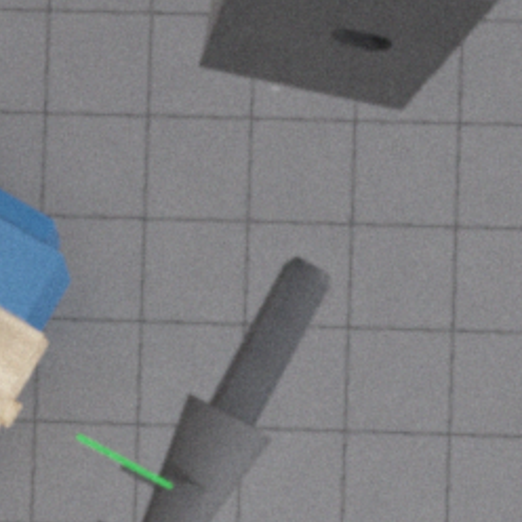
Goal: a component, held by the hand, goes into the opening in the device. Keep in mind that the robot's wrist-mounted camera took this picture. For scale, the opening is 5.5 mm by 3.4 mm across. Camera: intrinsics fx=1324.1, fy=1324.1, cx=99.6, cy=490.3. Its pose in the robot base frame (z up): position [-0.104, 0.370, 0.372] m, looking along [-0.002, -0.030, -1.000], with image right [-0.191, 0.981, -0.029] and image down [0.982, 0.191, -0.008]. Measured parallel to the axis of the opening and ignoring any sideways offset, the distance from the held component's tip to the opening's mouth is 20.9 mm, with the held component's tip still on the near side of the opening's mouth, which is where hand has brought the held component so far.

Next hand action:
Swing the component's back end 17.8° to the right and 3.2° nearer to the camera, pivoting on its leading end. Move the component 0.6 mm to the right and 2.3 mm nearer to the camera. Then guide it straight in.
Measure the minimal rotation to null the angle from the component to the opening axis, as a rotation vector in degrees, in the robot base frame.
[-1, -5, 17]
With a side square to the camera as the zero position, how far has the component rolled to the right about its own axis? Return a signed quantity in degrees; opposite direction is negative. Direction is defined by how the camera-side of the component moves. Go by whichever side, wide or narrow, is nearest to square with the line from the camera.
+6.4
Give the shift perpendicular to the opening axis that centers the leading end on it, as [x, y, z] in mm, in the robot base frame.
[-0.1, 0.4, 2.4]
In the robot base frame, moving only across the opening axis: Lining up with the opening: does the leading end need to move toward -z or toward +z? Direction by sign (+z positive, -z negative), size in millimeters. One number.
+2.4
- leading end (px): (311, 266)
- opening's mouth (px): (360, 40)
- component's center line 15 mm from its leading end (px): (234, 408)
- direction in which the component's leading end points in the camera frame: [0.47, -0.88, -0.04]
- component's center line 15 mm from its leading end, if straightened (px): (282, 423)
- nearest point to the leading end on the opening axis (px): (319, 260)
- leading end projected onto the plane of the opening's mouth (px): (352, 50)
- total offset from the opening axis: 2.4 mm
